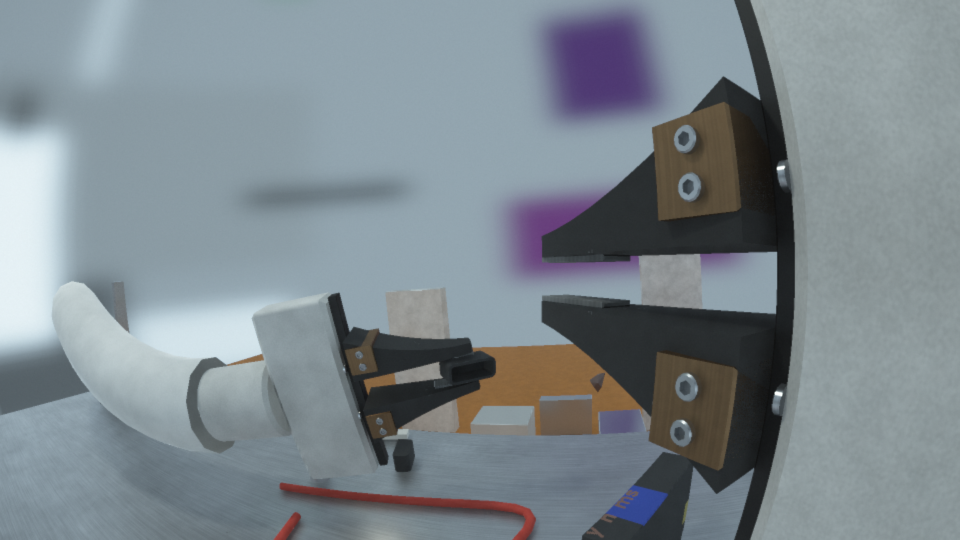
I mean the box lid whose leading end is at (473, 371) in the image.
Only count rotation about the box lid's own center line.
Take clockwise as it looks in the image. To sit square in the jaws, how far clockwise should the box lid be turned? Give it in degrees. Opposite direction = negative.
-8.5
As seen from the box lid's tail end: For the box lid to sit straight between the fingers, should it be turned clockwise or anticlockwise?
Clockwise
